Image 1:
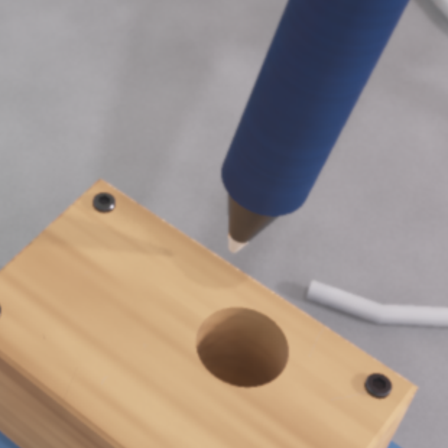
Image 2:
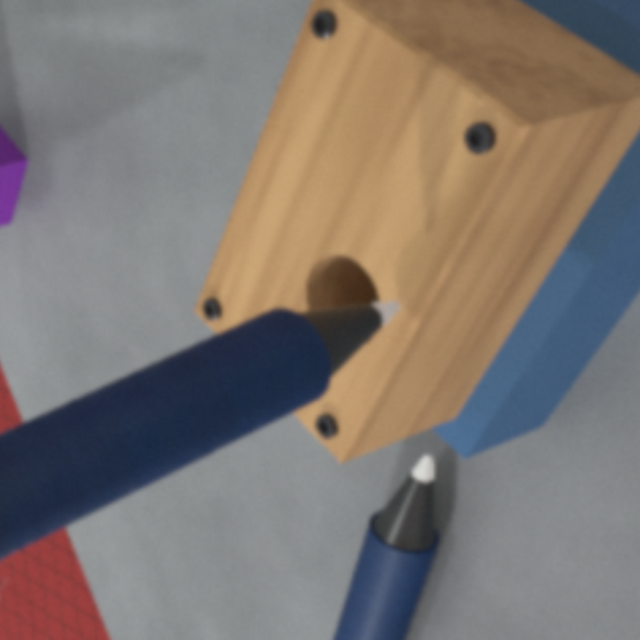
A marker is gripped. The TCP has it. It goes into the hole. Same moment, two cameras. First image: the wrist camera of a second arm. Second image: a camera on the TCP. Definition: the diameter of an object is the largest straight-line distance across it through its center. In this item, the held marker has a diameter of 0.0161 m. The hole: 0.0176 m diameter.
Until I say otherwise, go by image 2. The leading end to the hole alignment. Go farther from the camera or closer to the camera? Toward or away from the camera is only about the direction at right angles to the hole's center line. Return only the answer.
Farther

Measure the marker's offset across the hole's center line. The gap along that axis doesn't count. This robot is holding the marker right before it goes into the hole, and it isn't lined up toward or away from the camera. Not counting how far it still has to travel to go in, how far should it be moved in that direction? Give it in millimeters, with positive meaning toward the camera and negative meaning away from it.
-18 mm

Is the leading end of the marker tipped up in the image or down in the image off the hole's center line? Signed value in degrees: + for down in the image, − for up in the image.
-6

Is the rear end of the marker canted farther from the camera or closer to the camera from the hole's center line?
Farther

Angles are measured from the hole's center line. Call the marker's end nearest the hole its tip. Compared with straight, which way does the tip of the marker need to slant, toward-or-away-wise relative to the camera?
Away from the camera
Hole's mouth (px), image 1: (242, 346)
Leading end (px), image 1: (233, 249)
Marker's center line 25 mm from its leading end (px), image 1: (268, 172)
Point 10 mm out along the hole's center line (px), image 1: (249, 317)
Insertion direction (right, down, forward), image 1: [0.01, 0.65, 0.76]
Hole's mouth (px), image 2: (342, 302)
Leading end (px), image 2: (396, 305)
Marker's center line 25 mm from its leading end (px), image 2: (282, 360)
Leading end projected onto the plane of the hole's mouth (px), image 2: (422, 296)
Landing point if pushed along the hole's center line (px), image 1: (229, 267)

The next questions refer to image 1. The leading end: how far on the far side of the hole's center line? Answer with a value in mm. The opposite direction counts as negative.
17
